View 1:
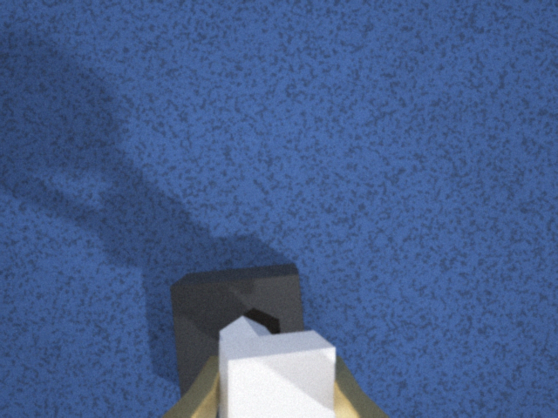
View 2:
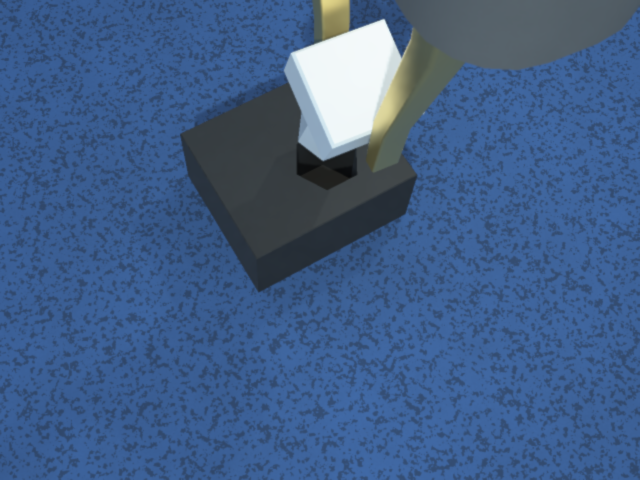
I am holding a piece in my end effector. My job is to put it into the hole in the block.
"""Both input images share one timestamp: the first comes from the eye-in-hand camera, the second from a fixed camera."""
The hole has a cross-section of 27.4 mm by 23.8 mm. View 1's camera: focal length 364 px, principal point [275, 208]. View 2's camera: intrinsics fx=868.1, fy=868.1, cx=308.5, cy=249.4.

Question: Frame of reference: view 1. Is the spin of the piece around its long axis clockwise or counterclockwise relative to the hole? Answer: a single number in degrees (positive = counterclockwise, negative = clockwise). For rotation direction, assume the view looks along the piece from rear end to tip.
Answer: -6
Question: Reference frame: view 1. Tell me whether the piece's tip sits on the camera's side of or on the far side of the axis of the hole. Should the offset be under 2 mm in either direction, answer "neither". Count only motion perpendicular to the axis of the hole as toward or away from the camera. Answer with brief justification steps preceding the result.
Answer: View 1: tip at [242, 341], hole at [255, 335]
View 2: tip at [325, 131], hole at [326, 159]
Let g be the gap along the axis, d the offset away from view 1's camera, and s the offset to the right in view 1
s ≈ -5.8 mm
In view 1 it looks 3.2 mm out along the axis: 0.33 g + 0.94 d + 0.04 s = 3.2
In view 2 it looks 10.5 mm out along the axis: 0.49 g - 0.29 d - 0.82 s = 10.5
Solving: g = 11.5 mm, d = -0.4 mm
Answer: neither
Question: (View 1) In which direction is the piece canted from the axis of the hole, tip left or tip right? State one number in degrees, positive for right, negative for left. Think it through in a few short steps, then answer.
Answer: Tip at [242, 341]
50 mm back along its center line: [275, 395]
If it were straight, that would be at [227, 400]
The difference has a component of 46.7 px right
At about 3.19 px/mm, that's 46.7 / 3.19 = 14.6 mm
Its rear end leans asin(14.6 / 50) = 17° that way, so its tip points left
Answer: -17
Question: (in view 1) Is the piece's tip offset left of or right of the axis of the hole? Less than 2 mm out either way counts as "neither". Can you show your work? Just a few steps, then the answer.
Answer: Tip at [242, 341], hole at [255, 335]
Gap along the axis ≈ 11.5 mm
Pushed straight in, it lands at [244, 332]
Its miss has a component of 12.1 px left
Scale that way ≈ 2.09 px/mm
Offset = 12.1 / 2.09 = 5.8 mm
Answer: Left
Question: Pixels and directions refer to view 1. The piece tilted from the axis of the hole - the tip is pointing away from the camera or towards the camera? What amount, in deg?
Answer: Away, 4°
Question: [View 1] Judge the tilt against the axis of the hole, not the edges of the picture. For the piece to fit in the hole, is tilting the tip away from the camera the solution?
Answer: No
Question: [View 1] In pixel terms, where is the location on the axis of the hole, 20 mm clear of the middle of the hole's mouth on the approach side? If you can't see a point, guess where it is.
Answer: [253, 352]
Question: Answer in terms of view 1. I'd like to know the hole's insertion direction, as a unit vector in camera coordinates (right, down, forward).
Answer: [0.00, 0.00, 1.00]
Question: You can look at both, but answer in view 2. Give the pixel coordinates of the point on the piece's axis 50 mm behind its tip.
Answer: [352, 91]
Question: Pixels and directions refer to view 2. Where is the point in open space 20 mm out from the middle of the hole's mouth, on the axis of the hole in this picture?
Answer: [329, 132]
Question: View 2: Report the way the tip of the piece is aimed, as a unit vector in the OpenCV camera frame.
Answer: [-0.16, 0.13, 0.98]
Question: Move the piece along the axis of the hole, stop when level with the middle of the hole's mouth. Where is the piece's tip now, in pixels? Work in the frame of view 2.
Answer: [324, 146]
